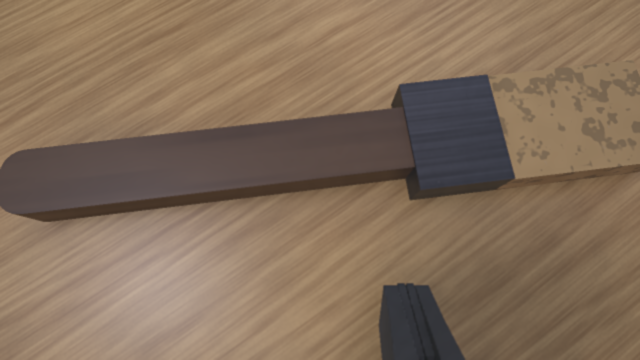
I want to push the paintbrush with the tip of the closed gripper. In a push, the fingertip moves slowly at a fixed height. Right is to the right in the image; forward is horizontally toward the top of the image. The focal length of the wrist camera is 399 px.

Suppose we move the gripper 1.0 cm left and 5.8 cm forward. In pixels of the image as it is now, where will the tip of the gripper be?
(355, 97)

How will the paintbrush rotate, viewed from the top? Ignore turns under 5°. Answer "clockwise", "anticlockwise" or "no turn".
clockwise
